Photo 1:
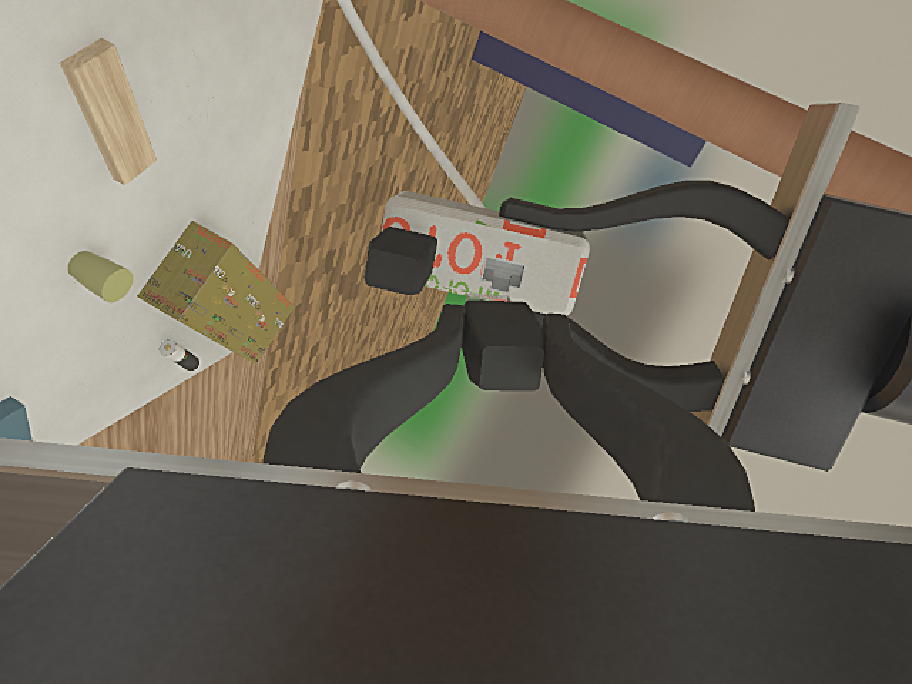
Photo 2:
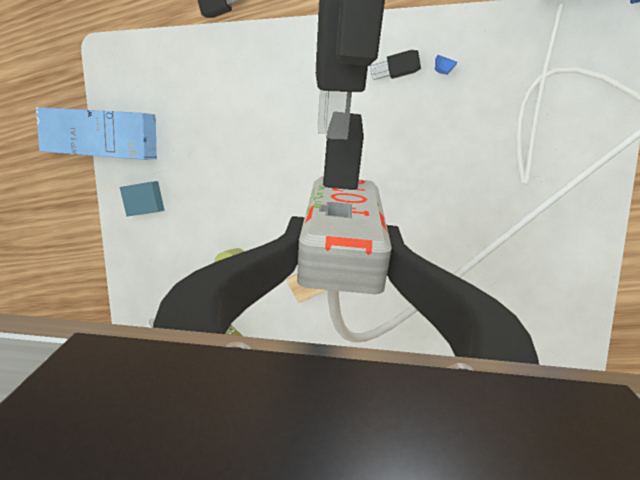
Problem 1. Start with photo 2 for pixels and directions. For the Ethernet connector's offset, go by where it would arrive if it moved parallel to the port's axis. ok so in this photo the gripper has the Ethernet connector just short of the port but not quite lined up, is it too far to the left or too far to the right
too far to the left
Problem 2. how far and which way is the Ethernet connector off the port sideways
3.6 mm left
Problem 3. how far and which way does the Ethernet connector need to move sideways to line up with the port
3.6 mm right
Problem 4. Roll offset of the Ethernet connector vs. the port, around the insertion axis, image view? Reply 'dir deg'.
ccw 7
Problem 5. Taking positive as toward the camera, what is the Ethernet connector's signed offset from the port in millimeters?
-2.9 mm
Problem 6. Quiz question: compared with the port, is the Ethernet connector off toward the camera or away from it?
Away from it
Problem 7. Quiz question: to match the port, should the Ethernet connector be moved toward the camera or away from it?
Toward it
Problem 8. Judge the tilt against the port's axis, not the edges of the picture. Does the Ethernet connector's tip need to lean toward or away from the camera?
It needs to lean toward the camera.
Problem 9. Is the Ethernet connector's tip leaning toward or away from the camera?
It's leaning away from the camera.
